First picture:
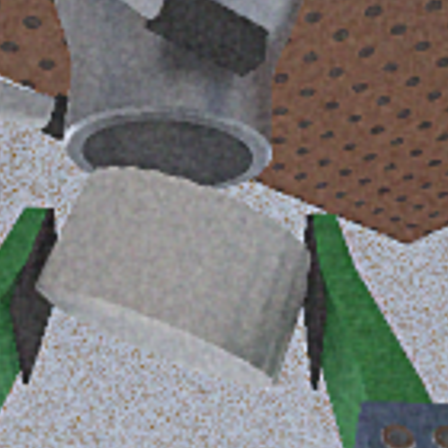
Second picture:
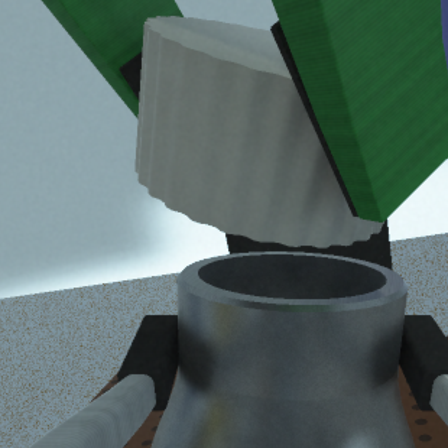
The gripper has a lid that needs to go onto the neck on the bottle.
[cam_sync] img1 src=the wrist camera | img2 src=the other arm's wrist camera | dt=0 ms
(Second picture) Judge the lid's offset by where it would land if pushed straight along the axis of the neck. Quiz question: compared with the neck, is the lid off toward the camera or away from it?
Away from it
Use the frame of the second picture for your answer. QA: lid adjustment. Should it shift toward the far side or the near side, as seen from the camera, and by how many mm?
Near side, 5.6 mm
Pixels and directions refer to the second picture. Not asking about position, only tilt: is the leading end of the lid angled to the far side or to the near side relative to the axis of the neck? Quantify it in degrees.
Far side, 16 deg
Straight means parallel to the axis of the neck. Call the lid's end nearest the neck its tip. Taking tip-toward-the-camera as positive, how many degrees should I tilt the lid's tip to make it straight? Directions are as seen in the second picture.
16 degrees
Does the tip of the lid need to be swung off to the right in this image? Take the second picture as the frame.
Yes.
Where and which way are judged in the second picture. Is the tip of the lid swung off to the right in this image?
No.
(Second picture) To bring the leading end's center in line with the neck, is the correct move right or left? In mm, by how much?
Right, 7.5 mm
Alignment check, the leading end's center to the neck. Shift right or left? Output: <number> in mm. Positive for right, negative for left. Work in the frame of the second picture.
7.5
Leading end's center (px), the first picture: (199,226)
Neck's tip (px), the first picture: (167,157)
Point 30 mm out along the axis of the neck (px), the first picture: (160,271)
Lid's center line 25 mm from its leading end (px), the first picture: (159,324)
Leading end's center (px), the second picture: (263,186)
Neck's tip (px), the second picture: (291,273)
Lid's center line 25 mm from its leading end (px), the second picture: (287,71)
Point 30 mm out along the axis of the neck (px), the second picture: (297,138)
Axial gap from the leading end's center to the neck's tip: 19.2 mm
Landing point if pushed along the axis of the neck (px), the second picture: (261,266)
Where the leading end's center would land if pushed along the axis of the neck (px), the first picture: (201,154)
